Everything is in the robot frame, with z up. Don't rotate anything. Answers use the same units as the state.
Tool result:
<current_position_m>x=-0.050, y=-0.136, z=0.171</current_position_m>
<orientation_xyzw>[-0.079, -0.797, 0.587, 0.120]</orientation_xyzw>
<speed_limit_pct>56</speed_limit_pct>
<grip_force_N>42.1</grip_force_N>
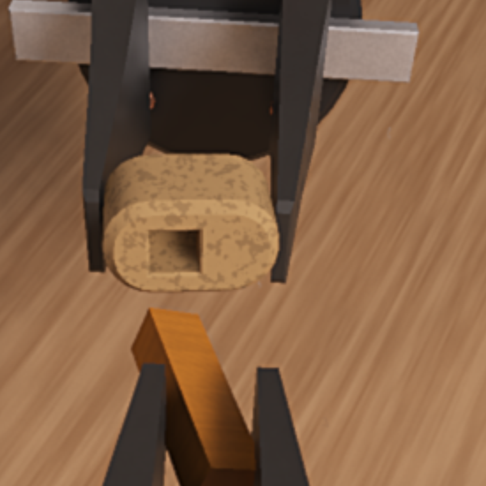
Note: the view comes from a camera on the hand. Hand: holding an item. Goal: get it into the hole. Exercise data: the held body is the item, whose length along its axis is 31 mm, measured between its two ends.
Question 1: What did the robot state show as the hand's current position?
x=-0.050, y=-0.136, z=0.171
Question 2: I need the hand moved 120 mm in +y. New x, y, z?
x=-0.050, y=-0.016, z=0.171
